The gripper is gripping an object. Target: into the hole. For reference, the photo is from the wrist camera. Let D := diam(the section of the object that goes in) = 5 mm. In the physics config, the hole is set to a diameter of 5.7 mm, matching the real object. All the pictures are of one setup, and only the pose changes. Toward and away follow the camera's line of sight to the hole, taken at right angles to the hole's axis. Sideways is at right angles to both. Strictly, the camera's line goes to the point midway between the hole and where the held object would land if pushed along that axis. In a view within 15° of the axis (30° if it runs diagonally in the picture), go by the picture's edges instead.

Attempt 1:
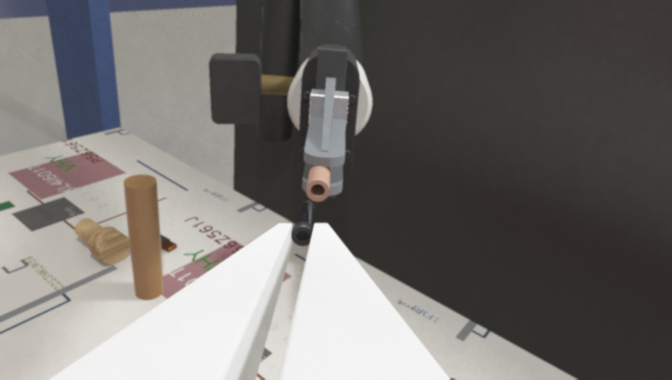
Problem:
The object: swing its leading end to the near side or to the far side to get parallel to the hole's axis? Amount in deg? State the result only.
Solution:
near side, 4°
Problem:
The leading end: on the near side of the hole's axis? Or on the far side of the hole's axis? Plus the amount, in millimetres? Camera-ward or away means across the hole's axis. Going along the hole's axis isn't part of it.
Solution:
far side, 3.8 mm
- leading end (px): (307, 206)
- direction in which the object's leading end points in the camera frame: [0.00, -0.30, 0.95]

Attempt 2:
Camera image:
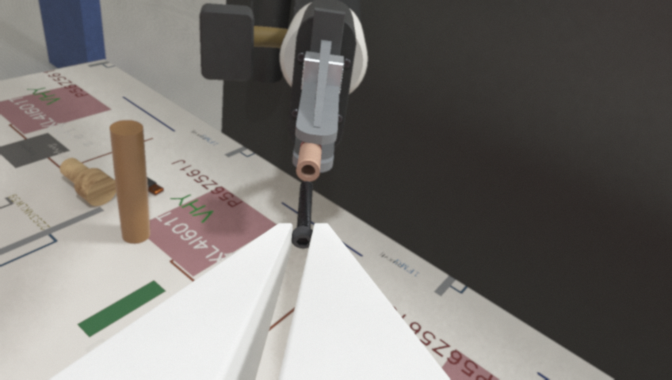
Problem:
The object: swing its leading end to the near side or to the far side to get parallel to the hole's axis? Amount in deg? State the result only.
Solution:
far side, 12°
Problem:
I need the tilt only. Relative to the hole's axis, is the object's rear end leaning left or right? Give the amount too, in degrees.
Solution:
right, 2°
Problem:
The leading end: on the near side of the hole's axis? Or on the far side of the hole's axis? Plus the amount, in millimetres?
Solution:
far side, 0.2 mm
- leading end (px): (306, 185)
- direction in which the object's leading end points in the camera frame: [-0.01, -0.65, 0.76]

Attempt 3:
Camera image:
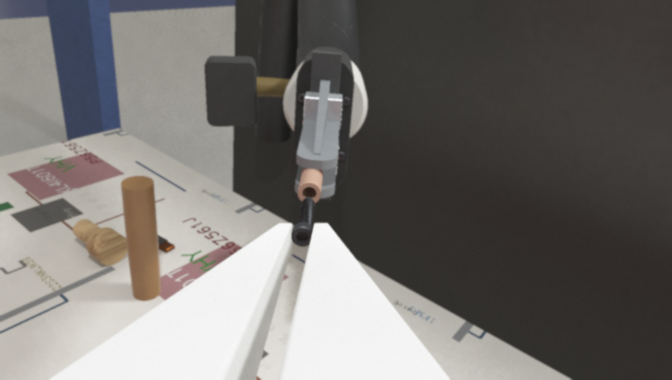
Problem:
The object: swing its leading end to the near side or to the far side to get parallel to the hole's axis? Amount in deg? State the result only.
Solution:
0°
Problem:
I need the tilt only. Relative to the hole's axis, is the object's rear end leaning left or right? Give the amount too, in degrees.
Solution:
0°
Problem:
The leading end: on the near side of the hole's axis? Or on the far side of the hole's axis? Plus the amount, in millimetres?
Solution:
far side, 0.2 mm
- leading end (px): (308, 202)
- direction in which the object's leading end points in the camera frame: [0.01, -0.36, 0.93]

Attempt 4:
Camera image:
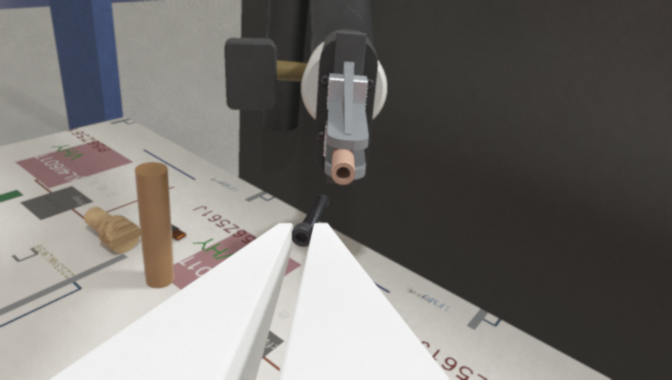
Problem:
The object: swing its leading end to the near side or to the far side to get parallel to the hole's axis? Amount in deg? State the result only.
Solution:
far side, 3°
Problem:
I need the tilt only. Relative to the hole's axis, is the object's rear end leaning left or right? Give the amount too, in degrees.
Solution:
left, 12°
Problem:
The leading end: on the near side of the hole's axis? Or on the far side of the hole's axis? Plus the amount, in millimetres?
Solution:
far side, 8.1 mm
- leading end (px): (322, 200)
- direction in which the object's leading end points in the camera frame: [0.21, -0.40, 0.89]

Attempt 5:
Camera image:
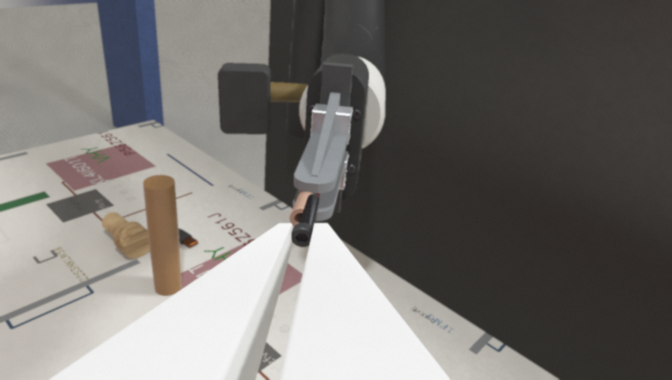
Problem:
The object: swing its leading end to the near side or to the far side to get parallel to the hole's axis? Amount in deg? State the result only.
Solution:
far side, 2°
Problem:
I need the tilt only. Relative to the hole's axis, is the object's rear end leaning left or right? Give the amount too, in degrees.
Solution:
right, 1°
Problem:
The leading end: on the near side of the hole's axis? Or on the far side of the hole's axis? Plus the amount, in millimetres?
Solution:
near side, 10.8 mm
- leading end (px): (313, 199)
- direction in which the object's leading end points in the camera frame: [0.08, -0.42, 0.90]

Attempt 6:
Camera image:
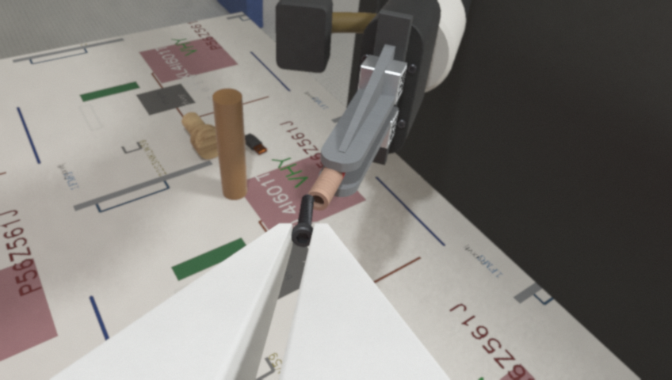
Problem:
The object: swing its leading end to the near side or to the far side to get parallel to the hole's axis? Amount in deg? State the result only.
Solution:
near side, 18°
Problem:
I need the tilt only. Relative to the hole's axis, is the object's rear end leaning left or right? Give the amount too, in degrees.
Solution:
right, 11°
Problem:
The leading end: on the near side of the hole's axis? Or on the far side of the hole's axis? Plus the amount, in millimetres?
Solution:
near side, 2.5 mm
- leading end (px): (307, 199)
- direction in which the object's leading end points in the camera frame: [0.00, -0.41, 0.91]

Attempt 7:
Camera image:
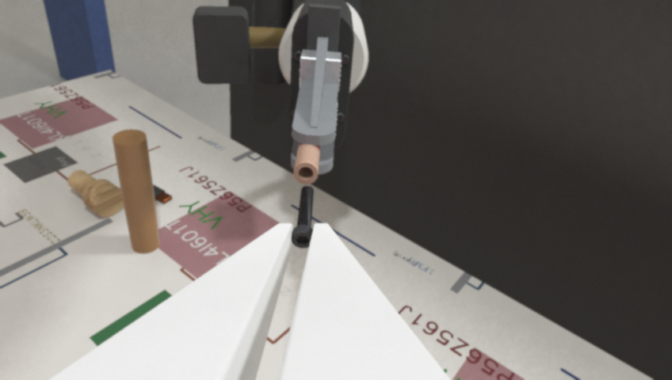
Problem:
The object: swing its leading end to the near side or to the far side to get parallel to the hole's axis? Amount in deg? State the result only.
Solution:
far side, 6°
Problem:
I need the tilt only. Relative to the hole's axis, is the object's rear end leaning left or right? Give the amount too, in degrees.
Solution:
right, 1°
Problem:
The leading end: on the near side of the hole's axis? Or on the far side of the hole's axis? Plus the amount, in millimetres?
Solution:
far side, 5.5 mm
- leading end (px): (307, 190)
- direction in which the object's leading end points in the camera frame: [0.00, -0.57, 0.82]

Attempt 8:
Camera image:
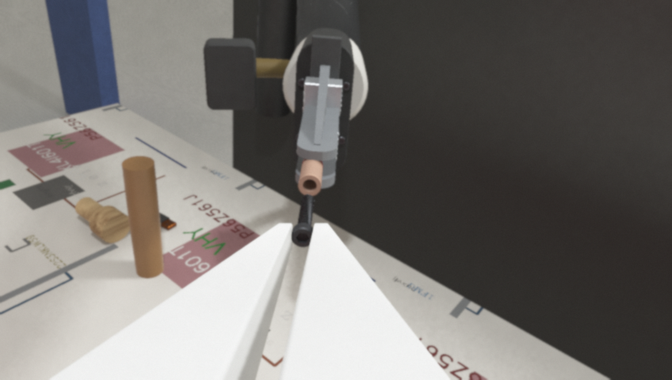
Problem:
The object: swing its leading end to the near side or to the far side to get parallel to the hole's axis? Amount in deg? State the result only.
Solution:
0°
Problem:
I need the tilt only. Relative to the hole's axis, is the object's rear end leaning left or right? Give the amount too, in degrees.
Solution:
0°
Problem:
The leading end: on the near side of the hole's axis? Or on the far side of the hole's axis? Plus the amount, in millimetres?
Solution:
0.0 mm
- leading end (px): (307, 199)
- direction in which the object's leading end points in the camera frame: [0.00, -0.41, 0.91]
